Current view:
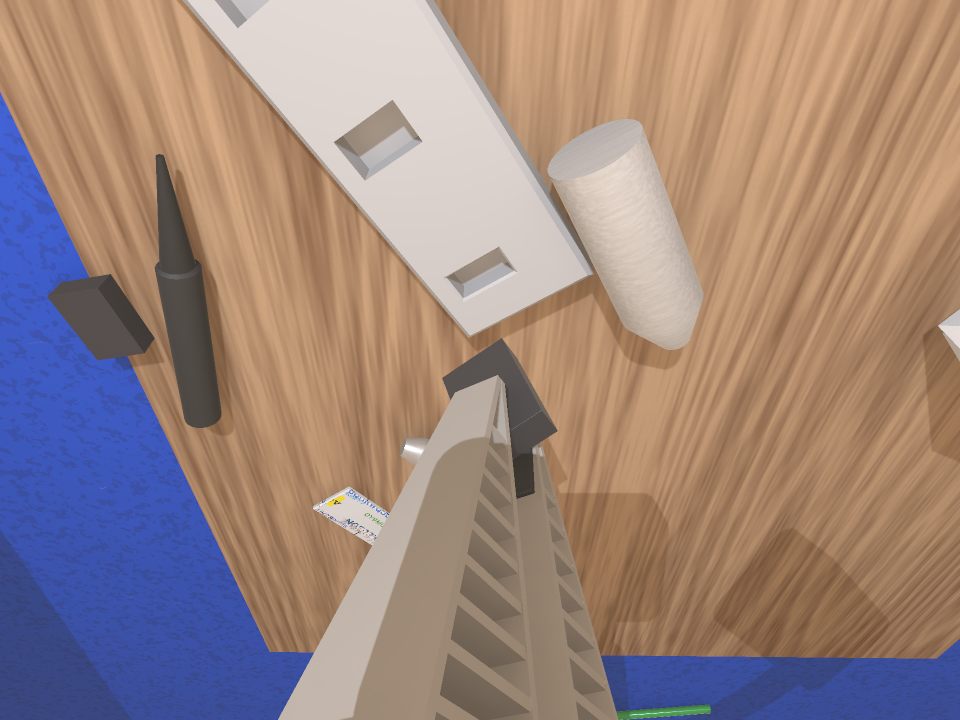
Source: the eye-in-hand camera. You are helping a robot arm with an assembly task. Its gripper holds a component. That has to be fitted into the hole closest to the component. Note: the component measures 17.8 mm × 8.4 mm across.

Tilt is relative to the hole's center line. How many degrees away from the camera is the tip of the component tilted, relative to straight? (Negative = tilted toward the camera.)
3°
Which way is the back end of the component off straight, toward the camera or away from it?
Toward the camera, by 3°.
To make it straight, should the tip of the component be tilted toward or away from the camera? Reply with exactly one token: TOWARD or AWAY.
TOWARD
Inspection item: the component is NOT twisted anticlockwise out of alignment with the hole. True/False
True
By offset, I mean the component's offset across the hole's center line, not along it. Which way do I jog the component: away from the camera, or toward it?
toward
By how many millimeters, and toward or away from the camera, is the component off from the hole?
1.3 mm away from the camera.
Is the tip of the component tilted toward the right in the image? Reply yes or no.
no
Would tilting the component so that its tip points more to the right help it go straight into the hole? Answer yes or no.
yes
